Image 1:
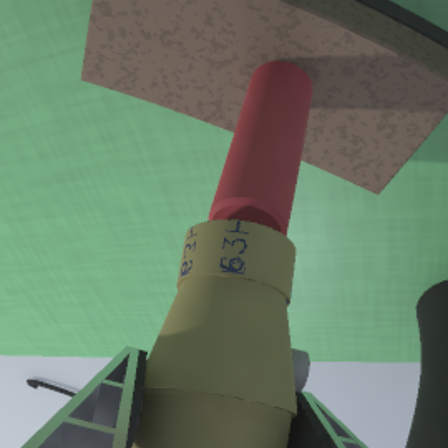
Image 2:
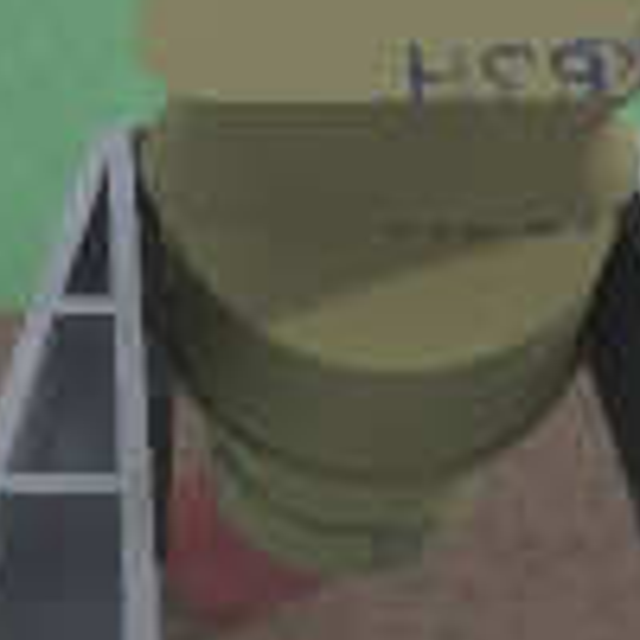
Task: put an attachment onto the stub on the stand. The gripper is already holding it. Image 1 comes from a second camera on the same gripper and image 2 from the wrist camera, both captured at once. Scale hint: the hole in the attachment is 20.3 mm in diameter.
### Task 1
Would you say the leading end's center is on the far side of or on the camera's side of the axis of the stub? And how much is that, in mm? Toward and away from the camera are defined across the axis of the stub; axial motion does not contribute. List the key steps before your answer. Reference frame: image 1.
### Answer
Image 1: leading end at [240, 244], stub at [246, 228]
Image 2: leading end at [344, 448], stub at [336, 473]
Let g be the gap along the axis, d the offset away from image 1's camera, and s the offset to the right in image 1
s ≈ -0.5 mm
In image 1 it looks 4.0 mm out along the axis: 0.78 g + 0.63 d = 4.0
In image 2 it looks -1.6 mm across the axis (down is positive): -0.91 d - 0.42 s = -1.6
Solving: g = 3.5 mm, d = 2.0 mm
Final answer: 2.0 mm to the far side
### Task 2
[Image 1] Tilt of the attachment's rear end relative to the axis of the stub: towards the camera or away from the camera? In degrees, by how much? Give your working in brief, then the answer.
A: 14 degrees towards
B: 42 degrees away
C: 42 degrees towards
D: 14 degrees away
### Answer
If it were straight, the attachment would be seen about 53° from end-on
It's seen about 67° from end-on
Its rear end leans 67 - 53 = 14° away from the camera, so its leading end points towards the camera
Final answer: D
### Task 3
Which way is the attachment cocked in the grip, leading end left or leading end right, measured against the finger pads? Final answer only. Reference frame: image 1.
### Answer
Left
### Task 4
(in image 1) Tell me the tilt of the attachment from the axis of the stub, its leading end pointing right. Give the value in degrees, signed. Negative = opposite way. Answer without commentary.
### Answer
-6
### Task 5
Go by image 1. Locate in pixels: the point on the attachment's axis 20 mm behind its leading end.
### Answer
[228, 322]
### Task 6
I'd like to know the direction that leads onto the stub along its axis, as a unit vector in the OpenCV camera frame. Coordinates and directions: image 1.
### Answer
[0.27, -0.87, 0.42]
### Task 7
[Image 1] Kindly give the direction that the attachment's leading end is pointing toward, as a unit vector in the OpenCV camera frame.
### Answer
[0.18, -0.97, 0.19]
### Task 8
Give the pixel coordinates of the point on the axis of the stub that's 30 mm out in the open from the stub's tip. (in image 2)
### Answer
[406, 425]
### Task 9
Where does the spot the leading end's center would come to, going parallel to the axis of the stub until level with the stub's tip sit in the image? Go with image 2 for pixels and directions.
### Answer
[337, 453]
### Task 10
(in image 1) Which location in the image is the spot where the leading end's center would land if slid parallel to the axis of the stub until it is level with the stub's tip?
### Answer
[243, 233]
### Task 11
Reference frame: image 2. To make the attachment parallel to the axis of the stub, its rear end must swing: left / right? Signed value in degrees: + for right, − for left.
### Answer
8
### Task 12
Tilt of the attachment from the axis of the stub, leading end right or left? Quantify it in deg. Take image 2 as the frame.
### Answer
8 degrees right
